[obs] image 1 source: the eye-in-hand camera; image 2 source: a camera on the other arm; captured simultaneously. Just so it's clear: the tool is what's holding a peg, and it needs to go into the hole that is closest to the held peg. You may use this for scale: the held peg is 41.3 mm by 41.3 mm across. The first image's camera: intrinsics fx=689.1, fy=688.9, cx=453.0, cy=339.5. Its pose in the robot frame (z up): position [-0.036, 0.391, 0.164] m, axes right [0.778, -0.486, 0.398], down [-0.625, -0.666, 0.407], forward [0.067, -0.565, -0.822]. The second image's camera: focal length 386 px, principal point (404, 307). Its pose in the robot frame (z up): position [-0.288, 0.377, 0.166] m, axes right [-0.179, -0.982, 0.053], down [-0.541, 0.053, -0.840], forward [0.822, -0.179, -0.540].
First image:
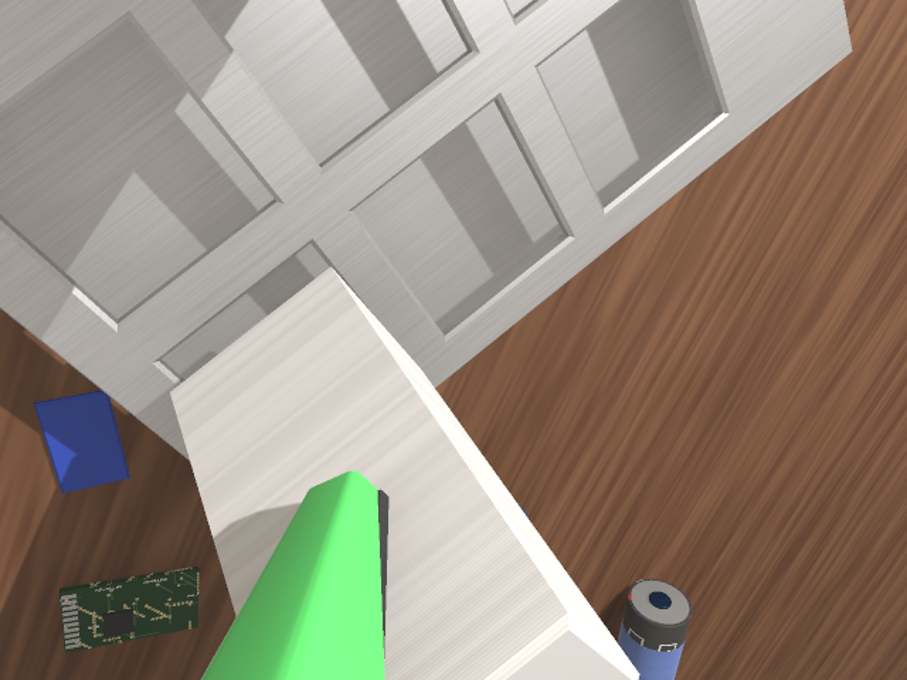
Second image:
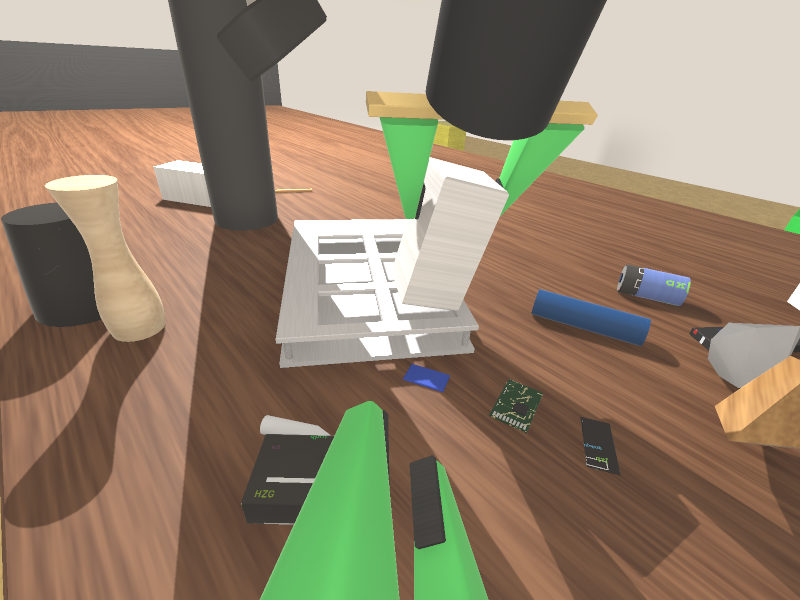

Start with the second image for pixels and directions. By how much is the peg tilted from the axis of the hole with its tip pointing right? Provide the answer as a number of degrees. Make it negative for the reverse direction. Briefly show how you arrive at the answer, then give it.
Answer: Tip at (423, 291)
50 mm back along its center line: (446, 228)
If it were straight, that would be at (429, 225)
The difference has a component of 17.6 px right
At about 1.54 px/mm, that's 17.6 / 1.54 = 11.4 mm
Its back end leans asin(11.4 / 50) = 13° that way, so its tip points left
Final answer: -13
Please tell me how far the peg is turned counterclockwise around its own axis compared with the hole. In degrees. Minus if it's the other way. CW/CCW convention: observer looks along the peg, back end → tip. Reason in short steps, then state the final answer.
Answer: Across its tip, its midline runs from (397, 288) to (447, 295)
Matched to the hole, that would run from (397, 287) to (447, 295)
So it's rolled about 2° counterclockwise
Final answer: +2
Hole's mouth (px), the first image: (294, 364)
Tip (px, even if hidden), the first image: (306, 376)
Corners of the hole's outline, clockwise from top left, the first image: (159, 363), (311, 244), (410, 366), (280, 470)
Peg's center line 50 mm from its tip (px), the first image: (396, 548)
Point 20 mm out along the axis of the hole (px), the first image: (314, 406)
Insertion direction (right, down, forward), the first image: [-0.40, -0.41, 0.82]
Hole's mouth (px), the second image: (422, 301)
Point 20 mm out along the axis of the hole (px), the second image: (424, 277)
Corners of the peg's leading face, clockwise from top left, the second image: (392, 274), (440, 281), (455, 310), (402, 303)
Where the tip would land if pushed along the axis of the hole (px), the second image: (422, 300)
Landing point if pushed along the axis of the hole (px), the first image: (299, 361)
